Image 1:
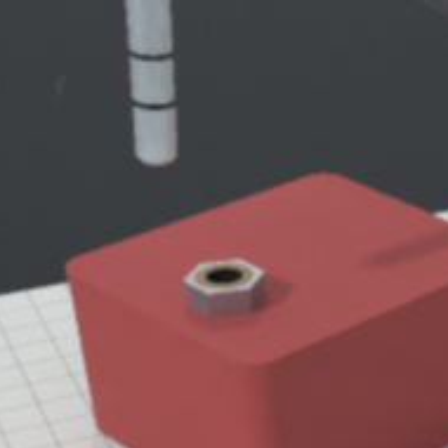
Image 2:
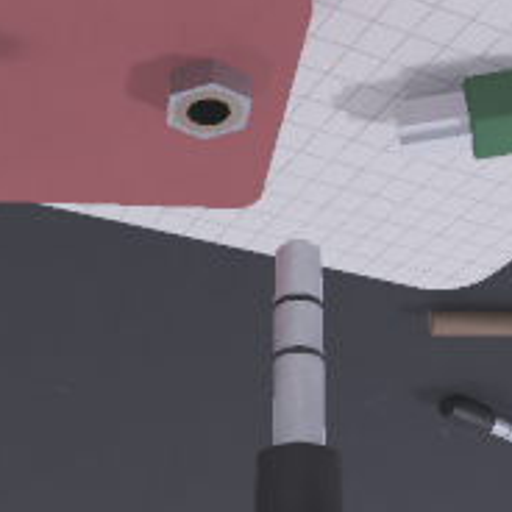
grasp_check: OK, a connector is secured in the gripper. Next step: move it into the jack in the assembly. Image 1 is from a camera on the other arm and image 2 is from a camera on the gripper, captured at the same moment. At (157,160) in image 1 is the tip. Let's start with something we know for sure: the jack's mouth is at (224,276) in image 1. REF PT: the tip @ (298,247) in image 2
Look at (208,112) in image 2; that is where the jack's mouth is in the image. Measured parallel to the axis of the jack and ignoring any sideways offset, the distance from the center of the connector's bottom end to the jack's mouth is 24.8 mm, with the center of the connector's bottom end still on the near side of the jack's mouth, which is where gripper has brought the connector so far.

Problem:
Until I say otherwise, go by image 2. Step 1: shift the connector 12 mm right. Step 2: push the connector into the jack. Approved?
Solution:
Not yet. That move goes the wrong way. Tilt the connector's back end 4 degrees right and 2 degrees to the far side, pivoting on its tip. Shift the connector 12 mm left. Then slide it straight in.
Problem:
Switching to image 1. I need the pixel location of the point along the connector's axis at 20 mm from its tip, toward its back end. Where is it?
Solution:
(149,32)
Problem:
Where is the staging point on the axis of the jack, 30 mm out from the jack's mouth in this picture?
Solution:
(202,106)
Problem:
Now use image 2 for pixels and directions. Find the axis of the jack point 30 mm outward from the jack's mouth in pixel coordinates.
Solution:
(214,288)
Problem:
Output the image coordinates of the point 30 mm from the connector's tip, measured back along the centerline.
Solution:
(299,459)
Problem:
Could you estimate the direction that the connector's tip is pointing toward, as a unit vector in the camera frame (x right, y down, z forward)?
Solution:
[0.00, -0.79, 0.61]
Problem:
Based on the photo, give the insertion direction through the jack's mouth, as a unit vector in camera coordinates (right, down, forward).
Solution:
[-0.08, -0.81, 0.58]
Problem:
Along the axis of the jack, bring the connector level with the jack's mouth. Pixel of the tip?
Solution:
(285,106)
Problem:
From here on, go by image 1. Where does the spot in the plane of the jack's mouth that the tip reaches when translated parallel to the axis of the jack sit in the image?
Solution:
(177,301)
